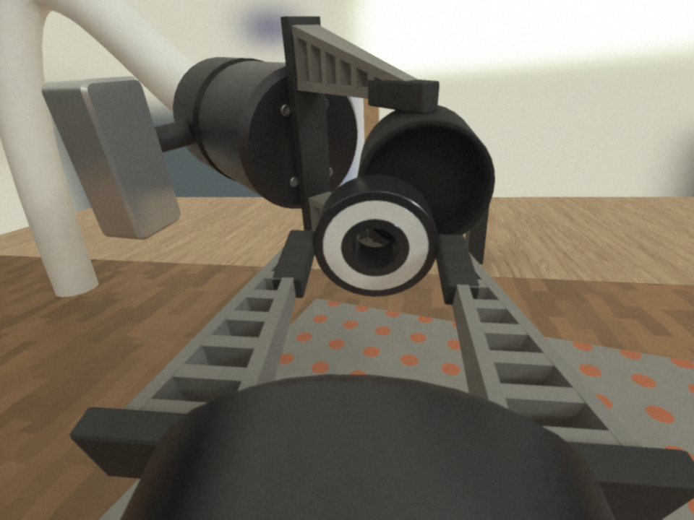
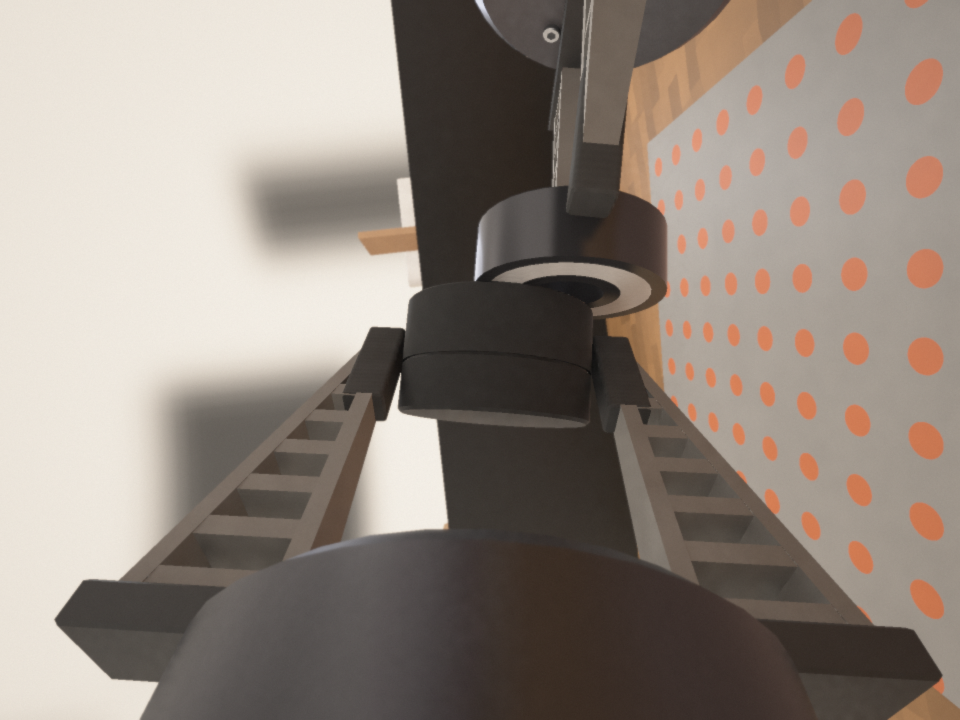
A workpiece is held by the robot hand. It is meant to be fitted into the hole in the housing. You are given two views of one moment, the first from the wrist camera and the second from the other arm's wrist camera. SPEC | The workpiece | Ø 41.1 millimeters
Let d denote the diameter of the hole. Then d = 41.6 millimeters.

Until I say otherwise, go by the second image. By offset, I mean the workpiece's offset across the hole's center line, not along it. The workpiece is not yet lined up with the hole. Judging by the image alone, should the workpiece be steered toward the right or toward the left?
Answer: Toward the left
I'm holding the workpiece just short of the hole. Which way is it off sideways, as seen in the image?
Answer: Right.
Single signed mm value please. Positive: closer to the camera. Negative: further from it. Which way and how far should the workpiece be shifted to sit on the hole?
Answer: -15.3
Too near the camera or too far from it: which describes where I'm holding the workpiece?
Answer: Too near the camera.
